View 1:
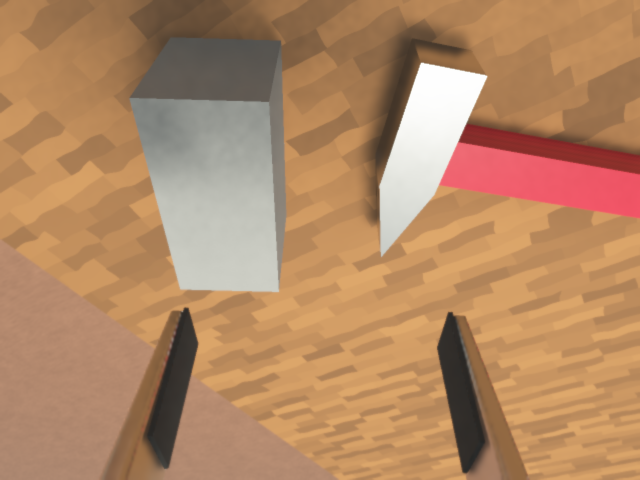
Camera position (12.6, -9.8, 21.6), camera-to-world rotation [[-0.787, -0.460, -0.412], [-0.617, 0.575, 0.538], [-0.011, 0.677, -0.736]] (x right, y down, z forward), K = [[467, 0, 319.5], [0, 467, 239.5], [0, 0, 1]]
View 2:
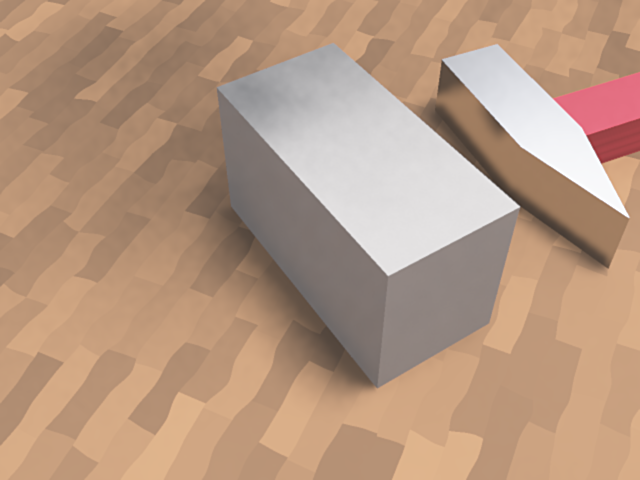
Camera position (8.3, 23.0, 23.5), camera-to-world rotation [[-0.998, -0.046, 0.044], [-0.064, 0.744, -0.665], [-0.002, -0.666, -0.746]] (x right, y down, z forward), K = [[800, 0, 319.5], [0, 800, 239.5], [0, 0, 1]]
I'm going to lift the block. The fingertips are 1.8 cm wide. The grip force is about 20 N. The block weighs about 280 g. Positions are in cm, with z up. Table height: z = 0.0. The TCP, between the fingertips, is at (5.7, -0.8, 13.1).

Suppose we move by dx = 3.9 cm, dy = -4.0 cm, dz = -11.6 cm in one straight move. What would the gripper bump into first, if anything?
The block

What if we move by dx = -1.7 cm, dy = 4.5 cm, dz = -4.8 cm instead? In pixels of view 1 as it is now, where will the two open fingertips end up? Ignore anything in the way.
(203, 302) and (371, 305)

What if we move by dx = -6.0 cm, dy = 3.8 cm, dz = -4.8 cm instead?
(292, 330) and (448, 332)

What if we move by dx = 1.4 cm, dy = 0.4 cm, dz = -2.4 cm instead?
(165, 255) and (389, 259)

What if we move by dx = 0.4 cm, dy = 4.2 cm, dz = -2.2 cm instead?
(143, 325) and (339, 328)

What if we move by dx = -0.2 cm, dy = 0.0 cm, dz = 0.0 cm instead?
(199, 328) and (446, 332)

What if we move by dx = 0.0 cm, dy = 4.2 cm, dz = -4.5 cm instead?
(168, 287) and (345, 290)

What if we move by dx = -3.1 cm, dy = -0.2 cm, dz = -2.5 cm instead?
(288, 300) and (491, 304)

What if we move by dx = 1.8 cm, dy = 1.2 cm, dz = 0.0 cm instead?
(122, 321) and (372, 325)
